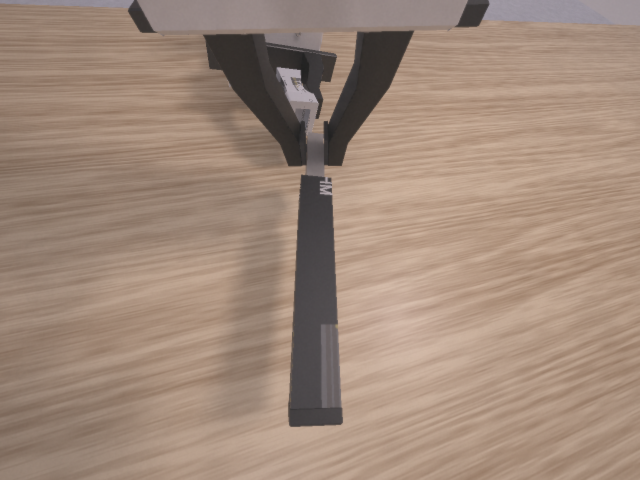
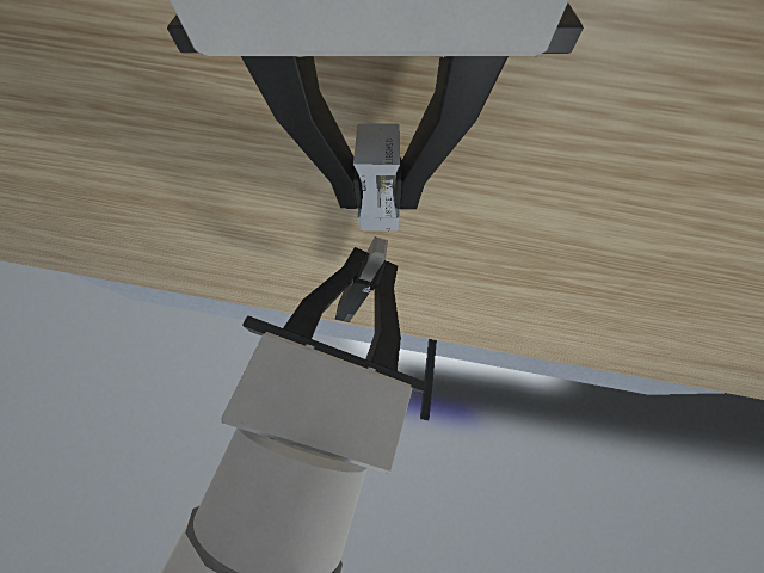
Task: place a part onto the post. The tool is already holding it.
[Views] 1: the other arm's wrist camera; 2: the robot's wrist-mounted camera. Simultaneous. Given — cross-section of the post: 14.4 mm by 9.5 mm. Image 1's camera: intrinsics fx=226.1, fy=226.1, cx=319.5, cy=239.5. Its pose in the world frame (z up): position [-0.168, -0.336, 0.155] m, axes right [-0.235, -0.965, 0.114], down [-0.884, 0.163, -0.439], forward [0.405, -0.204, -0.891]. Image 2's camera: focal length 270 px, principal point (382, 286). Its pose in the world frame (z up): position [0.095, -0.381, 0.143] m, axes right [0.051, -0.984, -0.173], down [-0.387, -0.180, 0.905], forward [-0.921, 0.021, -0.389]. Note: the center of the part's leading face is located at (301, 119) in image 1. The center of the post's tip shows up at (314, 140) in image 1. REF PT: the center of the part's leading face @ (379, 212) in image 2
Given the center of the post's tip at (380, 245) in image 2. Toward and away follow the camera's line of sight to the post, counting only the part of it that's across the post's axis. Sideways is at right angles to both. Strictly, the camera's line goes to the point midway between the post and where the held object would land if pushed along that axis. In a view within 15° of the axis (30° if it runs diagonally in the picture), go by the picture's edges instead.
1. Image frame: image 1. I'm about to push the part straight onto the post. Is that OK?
Not yet. Swing the part's rear end 18° right, pivoting on its leading end. Roll it 6° clockwise, as seen from its rear end. Move the part 9.2 mm right and 2.9 mm to the near side. Then guide it straight on.

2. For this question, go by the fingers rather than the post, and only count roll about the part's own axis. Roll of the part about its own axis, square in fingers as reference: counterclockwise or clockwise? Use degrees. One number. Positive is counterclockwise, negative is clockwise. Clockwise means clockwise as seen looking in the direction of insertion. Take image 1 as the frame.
0

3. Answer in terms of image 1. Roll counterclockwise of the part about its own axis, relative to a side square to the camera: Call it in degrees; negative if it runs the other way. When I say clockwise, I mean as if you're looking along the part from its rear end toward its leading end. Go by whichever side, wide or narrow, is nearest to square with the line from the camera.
32
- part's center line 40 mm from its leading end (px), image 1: (287, 87)
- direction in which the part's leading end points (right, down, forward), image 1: [0.31, 0.85, -0.43]
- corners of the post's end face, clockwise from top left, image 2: (377, 237), (385, 240), (383, 253), (375, 251)
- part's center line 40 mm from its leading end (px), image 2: (377, 146)
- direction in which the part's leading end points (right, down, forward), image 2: [0.01, 0.44, 0.90]
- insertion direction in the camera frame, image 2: [-0.29, 0.38, 0.88]
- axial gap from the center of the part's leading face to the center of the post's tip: 25.4 mm
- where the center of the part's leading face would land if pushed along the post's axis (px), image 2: (368, 237)
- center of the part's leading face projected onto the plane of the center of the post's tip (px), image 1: (300, 143)
